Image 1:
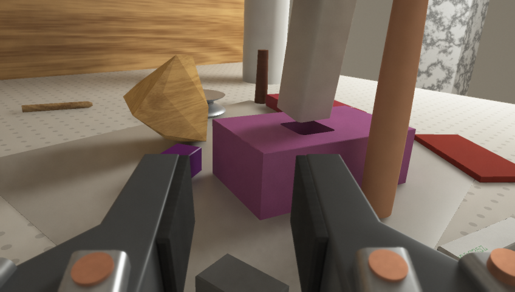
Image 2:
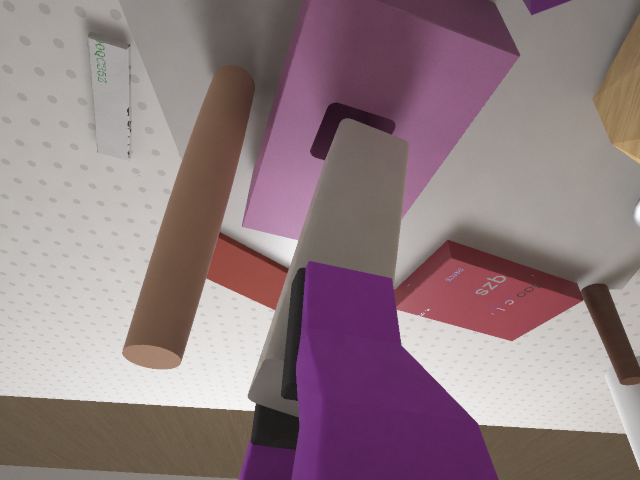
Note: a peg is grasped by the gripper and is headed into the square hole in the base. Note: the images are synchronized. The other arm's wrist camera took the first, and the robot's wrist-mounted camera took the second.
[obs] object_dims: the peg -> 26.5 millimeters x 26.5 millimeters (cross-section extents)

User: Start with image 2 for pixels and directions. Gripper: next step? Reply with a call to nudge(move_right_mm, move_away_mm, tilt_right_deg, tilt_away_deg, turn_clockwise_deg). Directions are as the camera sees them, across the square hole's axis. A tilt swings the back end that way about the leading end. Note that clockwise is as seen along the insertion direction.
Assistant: nudge(-4.7, -1.8, 9, 5, 2)
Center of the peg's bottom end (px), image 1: (303, 111)
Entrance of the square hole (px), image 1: (306, 127)
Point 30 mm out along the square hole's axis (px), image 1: (311, 80)
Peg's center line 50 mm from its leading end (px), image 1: (318, 32)
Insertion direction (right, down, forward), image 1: [-0.04, 0.94, 0.34]
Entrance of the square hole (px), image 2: (351, 139)
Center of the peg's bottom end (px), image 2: (364, 157)
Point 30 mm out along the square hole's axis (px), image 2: (351, 194)
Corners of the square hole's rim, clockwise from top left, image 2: (330, 100), (398, 122), (369, 173), (307, 155)
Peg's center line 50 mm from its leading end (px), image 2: (341, 256)
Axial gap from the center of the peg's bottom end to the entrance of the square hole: 8.8 mm
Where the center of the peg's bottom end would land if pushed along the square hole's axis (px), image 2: (363, 142)
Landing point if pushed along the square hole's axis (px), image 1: (302, 124)
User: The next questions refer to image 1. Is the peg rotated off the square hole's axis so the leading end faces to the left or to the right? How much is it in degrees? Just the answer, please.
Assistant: Left, 5.5°
